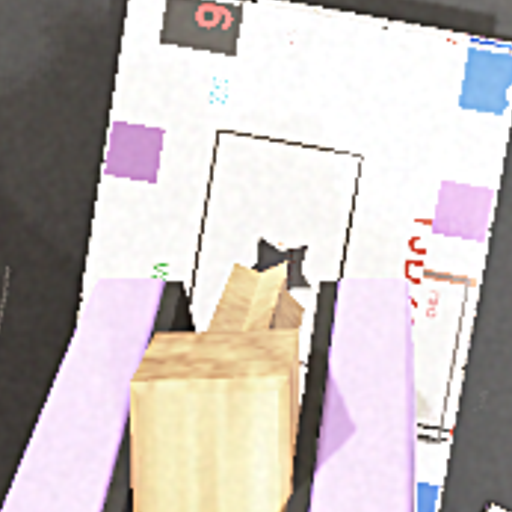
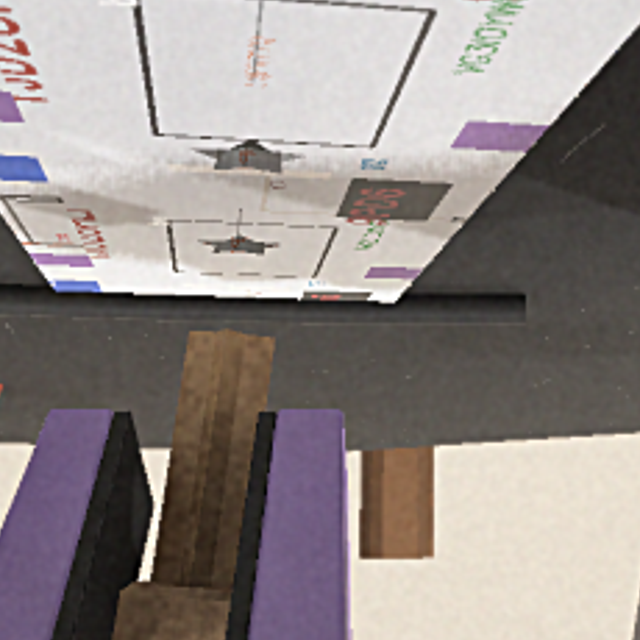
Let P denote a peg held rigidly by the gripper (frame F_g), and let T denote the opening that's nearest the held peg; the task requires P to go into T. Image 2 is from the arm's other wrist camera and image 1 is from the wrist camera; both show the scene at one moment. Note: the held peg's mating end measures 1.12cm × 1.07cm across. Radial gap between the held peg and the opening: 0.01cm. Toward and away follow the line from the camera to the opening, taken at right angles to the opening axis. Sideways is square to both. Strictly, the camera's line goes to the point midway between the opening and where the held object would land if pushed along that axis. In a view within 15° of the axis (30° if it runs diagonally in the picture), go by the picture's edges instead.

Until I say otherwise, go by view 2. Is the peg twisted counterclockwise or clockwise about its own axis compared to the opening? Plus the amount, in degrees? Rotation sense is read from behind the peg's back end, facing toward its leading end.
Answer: counterclockwise, 10.4°

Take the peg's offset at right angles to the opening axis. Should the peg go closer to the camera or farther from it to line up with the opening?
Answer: Closer

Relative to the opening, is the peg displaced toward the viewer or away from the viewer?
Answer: Away from the viewer

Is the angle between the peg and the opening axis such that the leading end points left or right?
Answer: right
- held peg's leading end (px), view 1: (262, 296)
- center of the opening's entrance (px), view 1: (277, 273)
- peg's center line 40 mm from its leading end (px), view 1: (216, 438)
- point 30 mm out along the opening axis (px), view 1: (230, 353)
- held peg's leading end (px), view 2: (234, 336)
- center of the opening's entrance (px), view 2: (239, 245)
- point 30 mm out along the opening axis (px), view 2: (226, 480)
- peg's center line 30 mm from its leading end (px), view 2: (199, 582)
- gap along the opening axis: 12.0 mm
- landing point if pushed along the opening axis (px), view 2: (239, 247)
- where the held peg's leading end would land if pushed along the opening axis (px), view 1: (278, 268)
